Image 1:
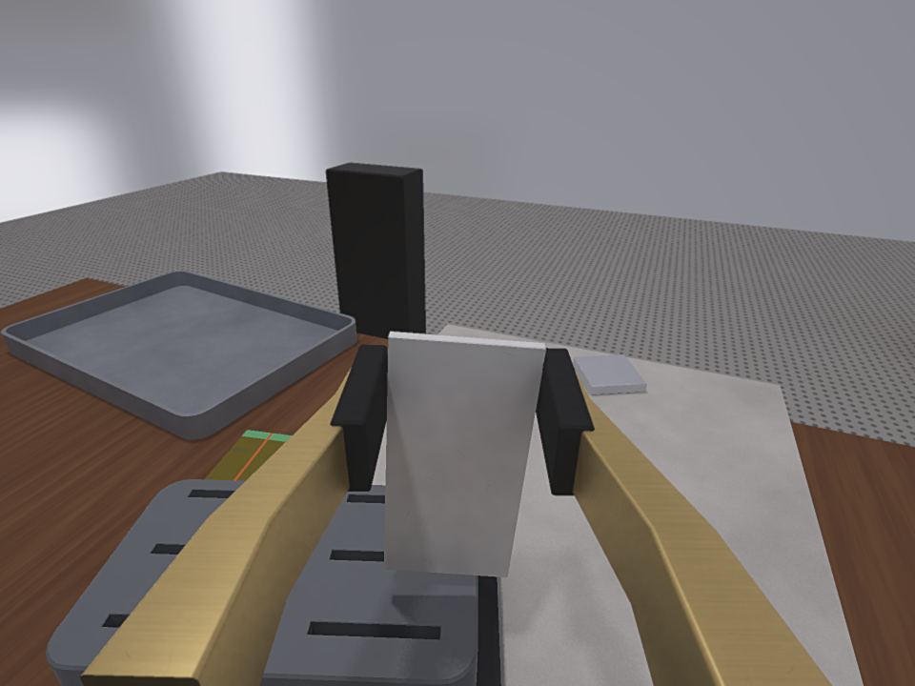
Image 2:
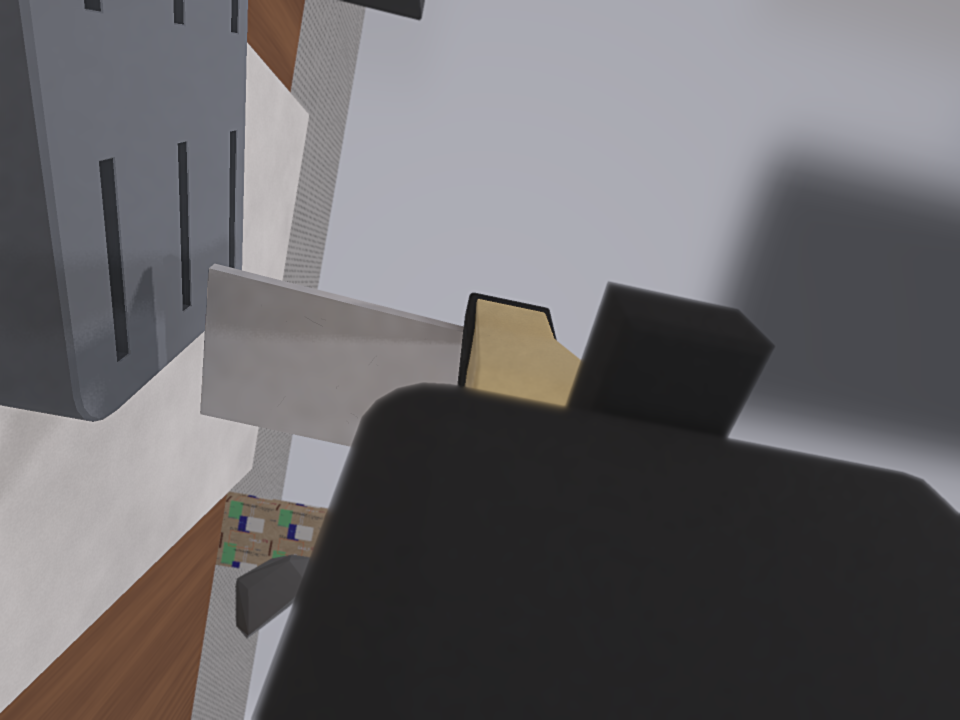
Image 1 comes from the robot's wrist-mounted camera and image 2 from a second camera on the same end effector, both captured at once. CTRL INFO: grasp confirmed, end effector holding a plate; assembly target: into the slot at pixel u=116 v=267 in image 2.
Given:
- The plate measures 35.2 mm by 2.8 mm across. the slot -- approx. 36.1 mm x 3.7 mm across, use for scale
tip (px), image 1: [445, 569]
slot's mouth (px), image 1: [374, 630]
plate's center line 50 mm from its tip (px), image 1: [459, 426]
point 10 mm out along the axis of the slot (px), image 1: [372, 606]
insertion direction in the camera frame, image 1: [-0.01, 0.89, 0.46]
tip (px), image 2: [206, 343]
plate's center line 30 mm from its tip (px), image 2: [348, 376]
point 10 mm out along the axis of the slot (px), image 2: [175, 279]
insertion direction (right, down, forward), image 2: [-0.98, -0.19, -0.08]
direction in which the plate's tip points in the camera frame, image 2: [-0.96, -0.24, -0.14]
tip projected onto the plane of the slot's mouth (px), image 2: [159, 334]
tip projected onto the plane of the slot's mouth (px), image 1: [445, 591]

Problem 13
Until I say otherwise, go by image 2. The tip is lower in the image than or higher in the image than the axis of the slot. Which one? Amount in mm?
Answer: lower, 10.8 mm

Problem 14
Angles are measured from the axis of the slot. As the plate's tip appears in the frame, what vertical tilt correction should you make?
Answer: Tip tilted down

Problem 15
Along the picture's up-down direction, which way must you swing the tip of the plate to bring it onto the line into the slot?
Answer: Downward

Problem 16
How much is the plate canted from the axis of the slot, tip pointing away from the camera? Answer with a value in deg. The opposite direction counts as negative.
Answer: -3

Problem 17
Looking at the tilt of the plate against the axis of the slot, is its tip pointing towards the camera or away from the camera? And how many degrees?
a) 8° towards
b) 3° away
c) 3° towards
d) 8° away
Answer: c

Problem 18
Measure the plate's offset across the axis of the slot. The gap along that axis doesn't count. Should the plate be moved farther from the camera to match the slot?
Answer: No

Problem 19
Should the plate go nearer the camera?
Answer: Yes
